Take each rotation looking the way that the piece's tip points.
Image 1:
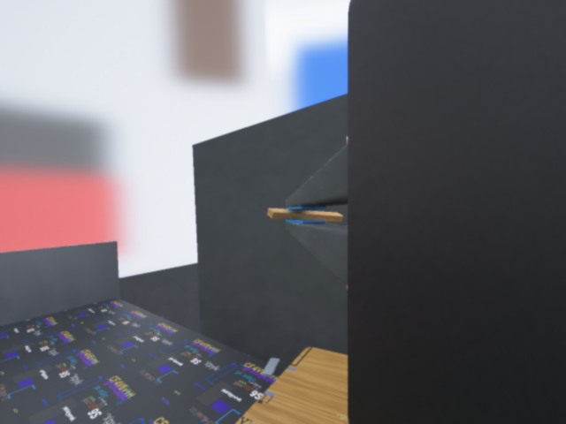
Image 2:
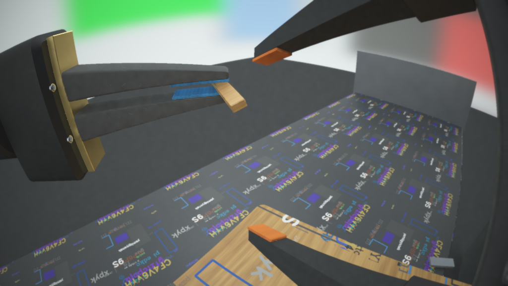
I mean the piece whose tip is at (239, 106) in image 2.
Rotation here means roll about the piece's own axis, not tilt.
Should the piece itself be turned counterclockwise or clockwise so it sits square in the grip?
counterclockwise
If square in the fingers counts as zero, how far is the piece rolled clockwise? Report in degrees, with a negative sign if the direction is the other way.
19.4
